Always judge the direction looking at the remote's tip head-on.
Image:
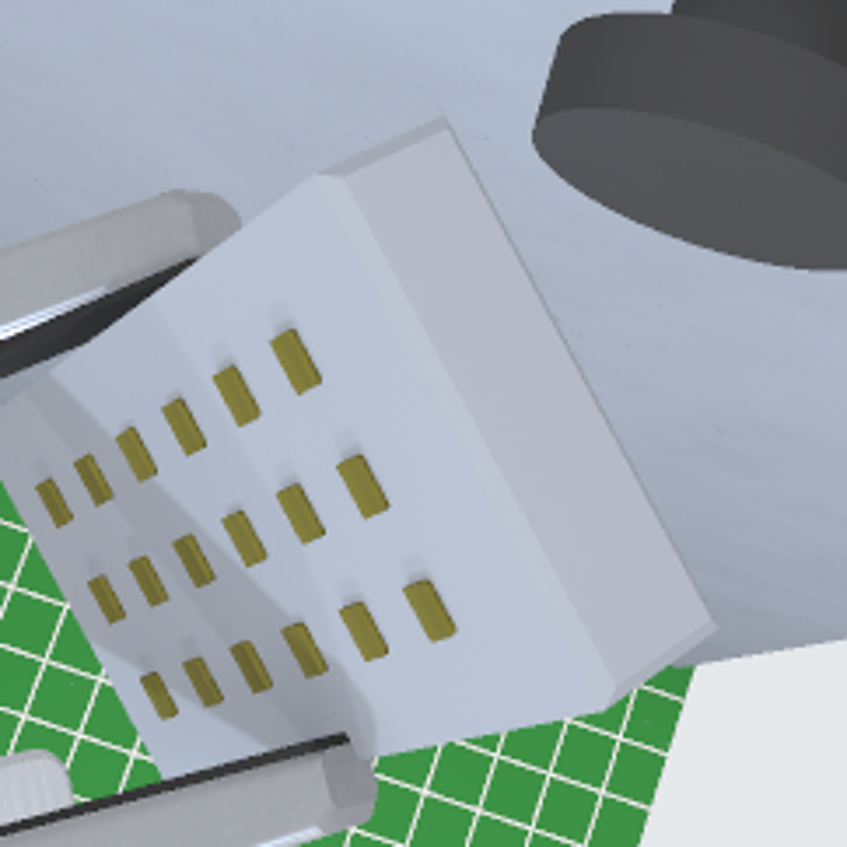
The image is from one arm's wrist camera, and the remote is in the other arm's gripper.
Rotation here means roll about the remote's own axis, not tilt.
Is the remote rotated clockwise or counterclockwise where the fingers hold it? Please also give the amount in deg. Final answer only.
17.2 deg counterclockwise
